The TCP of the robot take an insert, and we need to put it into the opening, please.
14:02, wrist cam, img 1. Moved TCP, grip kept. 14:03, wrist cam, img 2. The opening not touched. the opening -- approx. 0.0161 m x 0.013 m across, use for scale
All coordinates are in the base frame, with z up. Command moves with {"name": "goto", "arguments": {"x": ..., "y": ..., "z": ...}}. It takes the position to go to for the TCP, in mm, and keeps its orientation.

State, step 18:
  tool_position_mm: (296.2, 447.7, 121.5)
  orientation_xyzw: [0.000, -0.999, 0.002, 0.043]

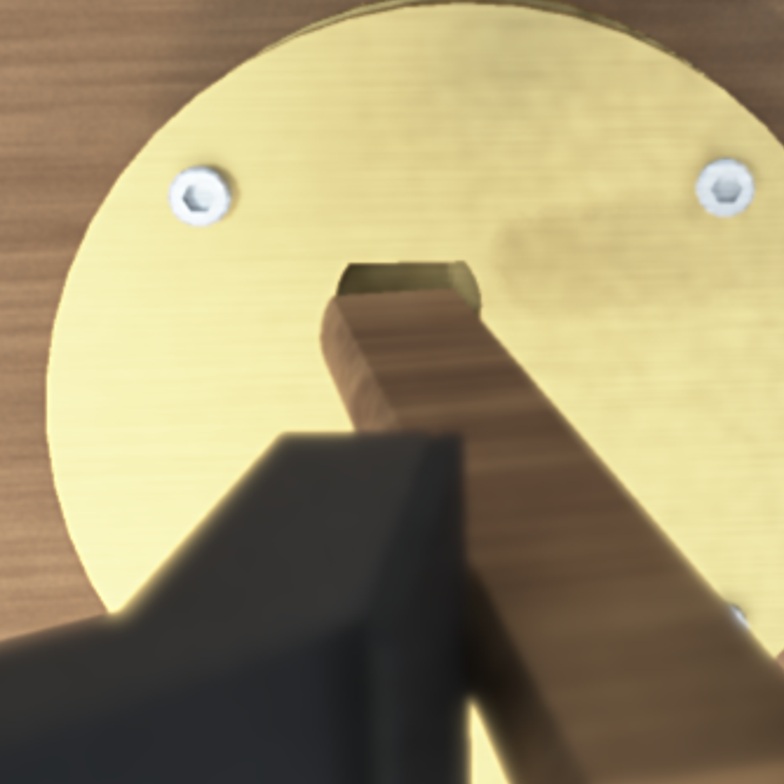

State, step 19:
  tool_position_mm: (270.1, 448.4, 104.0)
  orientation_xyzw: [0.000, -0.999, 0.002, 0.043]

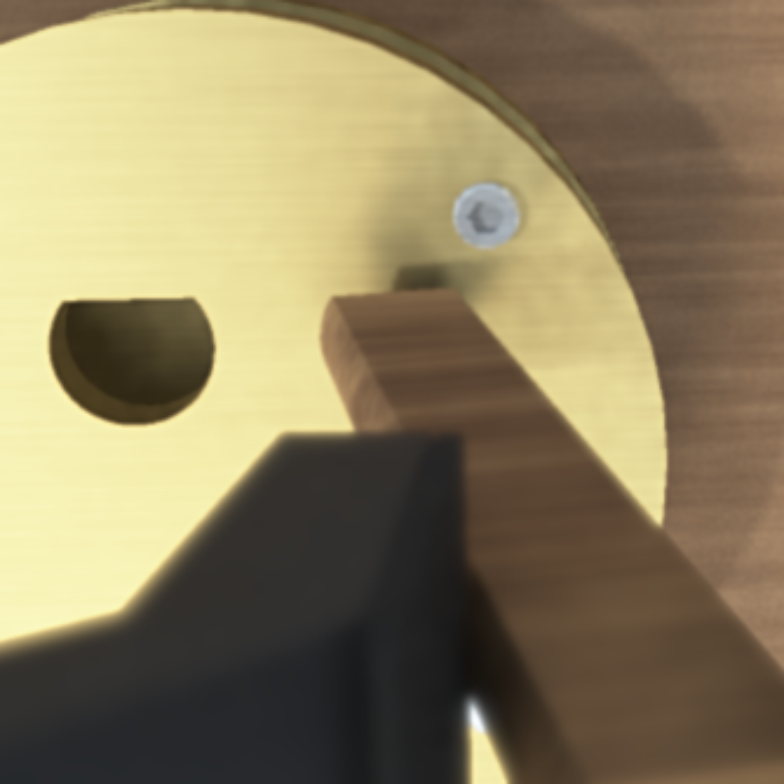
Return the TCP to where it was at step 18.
{"name": "goto", "arguments": {"x": 296.2, "y": 447.7, "z": 121.5}}
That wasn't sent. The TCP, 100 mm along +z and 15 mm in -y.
{"name": "goto", "arguments": {"x": 270.1, "y": 433.4, "z": 204.0}}
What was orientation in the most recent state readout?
[0.000, -0.999, 0.002, 0.043]
